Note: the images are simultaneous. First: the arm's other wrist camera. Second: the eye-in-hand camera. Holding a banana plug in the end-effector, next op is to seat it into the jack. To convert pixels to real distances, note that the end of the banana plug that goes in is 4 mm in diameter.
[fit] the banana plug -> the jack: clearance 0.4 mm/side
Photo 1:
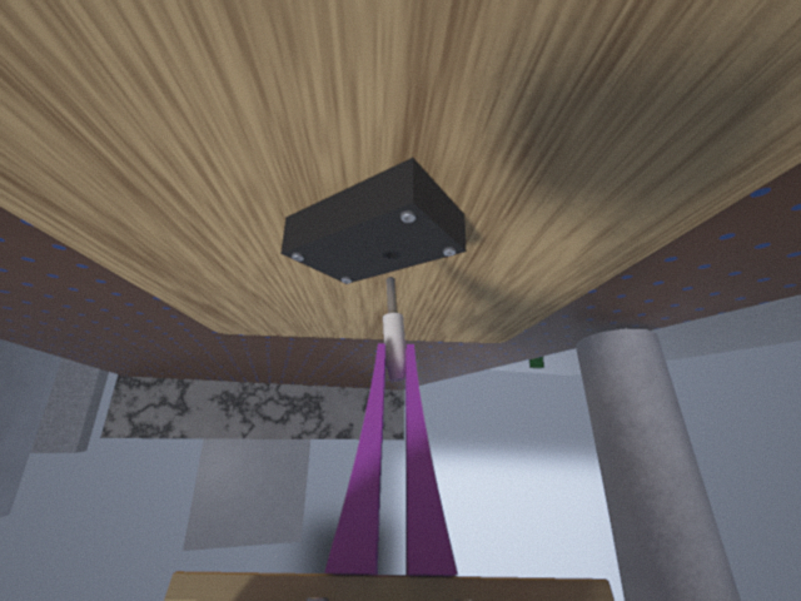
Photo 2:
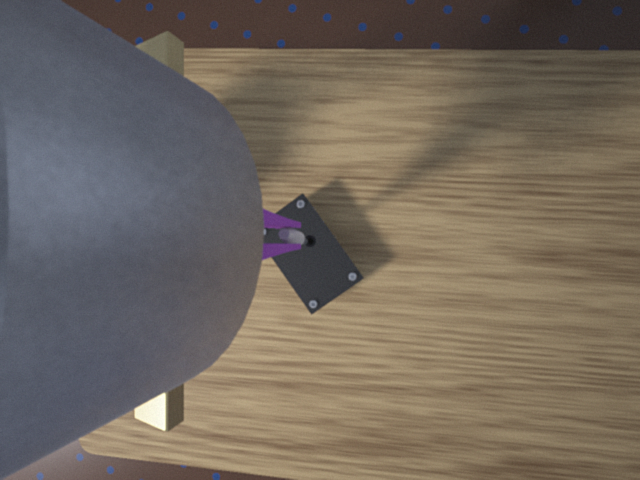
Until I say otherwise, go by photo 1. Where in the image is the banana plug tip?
(390, 278)
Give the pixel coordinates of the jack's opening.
(391, 255)
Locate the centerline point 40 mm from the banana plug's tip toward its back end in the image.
(396, 370)
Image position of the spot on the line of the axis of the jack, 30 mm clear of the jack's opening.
(389, 320)
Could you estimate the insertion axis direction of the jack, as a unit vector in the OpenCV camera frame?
[0.02, -0.94, 0.33]
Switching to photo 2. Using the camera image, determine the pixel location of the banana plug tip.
(304, 241)
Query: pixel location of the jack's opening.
(310, 241)
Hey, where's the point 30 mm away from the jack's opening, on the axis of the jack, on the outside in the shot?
(304, 241)
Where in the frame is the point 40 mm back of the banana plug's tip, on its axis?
(286, 234)
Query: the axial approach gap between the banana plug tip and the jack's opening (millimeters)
12 mm
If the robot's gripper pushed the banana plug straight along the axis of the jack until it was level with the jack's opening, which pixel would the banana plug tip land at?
(307, 241)
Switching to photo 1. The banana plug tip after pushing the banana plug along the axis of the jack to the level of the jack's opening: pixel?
(391, 253)
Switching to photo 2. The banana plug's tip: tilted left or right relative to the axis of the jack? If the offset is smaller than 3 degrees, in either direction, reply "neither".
Right
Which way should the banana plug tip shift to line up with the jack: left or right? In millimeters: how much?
Right, 2 mm
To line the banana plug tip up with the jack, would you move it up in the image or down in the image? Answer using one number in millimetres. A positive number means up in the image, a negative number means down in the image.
0
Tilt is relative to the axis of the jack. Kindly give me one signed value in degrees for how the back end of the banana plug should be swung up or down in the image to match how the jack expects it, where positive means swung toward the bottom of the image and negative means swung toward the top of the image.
+5°
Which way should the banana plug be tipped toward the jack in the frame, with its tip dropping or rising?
rising
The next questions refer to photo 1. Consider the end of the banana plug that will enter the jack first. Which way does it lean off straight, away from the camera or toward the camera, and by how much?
Away from the camera, 6°
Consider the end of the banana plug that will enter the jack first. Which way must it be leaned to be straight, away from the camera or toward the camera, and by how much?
Toward the camera, 6°
